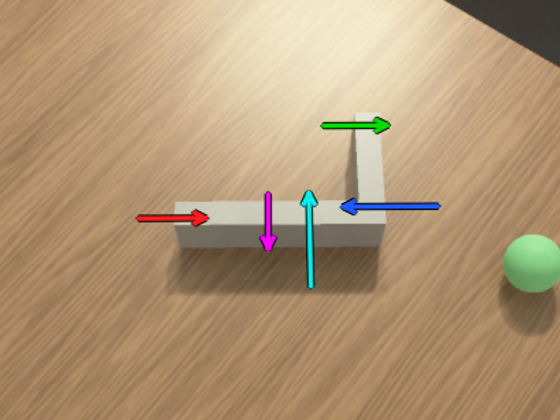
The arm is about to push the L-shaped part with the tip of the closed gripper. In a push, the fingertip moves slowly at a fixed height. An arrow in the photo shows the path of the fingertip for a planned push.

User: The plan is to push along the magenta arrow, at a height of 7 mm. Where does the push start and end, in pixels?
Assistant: From (268, 194) to (268, 248)

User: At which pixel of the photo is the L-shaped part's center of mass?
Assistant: (309, 205)

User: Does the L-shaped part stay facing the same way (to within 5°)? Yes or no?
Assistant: No
